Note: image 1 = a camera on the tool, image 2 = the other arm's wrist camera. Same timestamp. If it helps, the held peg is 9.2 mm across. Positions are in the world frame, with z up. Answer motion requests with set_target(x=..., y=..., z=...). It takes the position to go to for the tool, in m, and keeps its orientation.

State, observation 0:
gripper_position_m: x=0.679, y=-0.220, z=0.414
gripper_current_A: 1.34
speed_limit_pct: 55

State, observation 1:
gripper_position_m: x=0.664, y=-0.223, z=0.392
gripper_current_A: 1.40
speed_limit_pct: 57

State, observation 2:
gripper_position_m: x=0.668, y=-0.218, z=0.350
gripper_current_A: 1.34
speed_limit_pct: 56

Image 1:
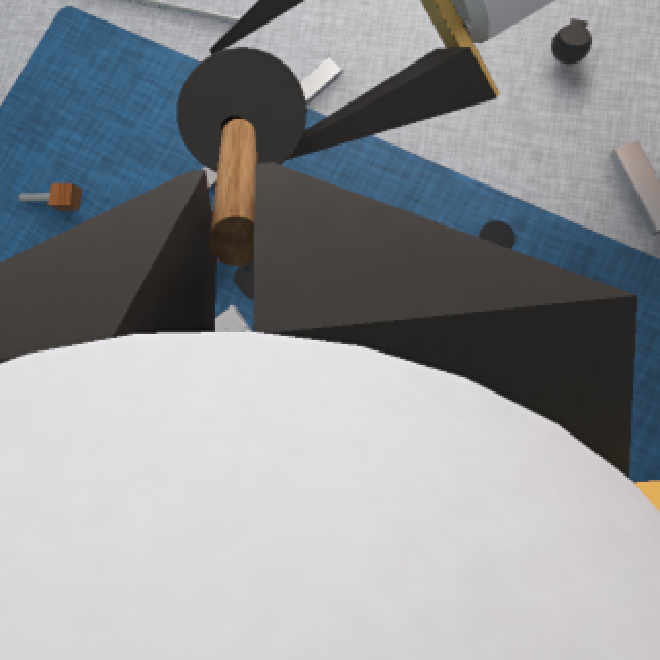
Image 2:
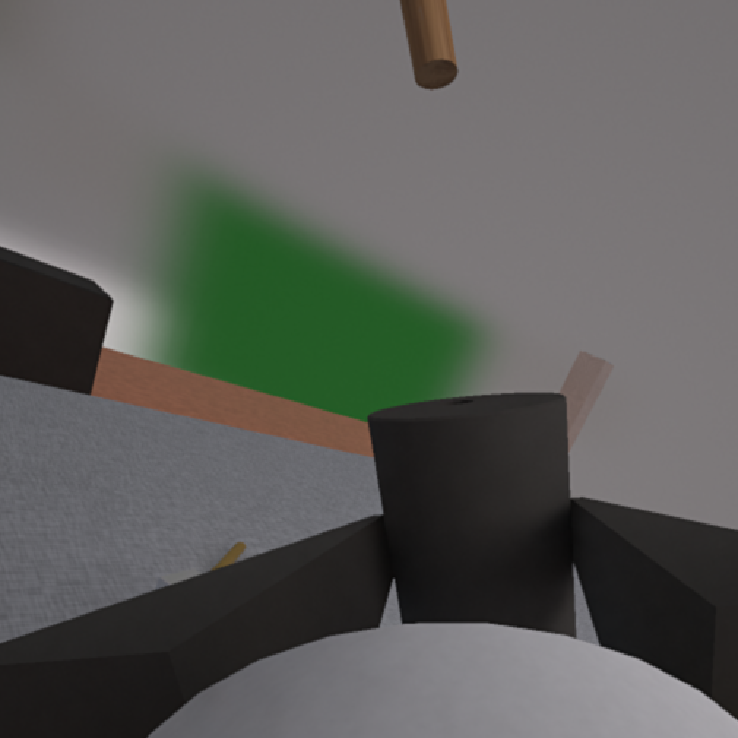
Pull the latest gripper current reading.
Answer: 1.34 A
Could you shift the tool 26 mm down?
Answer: set_target(x=0.668, y=-0.218, z=0.324)
